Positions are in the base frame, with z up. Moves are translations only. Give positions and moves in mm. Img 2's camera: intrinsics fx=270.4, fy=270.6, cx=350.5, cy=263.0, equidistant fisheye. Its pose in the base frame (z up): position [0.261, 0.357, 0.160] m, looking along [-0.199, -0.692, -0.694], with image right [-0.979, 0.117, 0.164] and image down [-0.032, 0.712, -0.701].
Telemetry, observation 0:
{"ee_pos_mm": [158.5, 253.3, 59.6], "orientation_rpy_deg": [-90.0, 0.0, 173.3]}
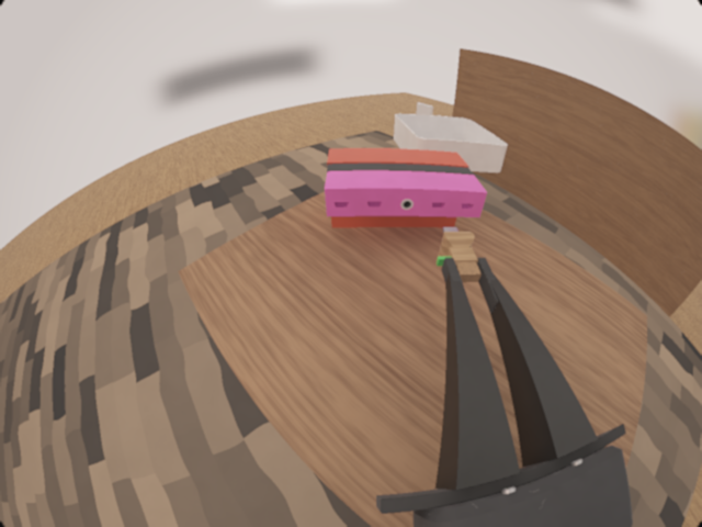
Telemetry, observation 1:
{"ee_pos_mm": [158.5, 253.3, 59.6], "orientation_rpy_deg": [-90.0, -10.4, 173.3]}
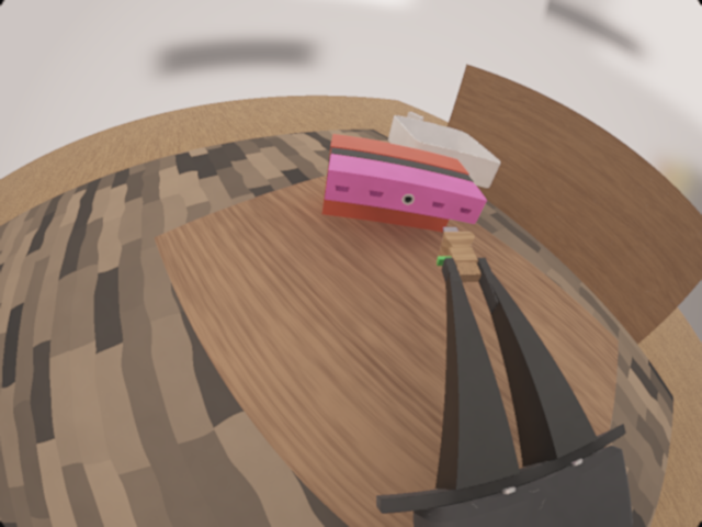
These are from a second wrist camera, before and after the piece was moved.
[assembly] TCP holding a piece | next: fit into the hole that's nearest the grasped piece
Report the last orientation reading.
[-90.0, -10.4, 173.3]

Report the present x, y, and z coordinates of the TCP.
[158.5, 253.3, 59.6]
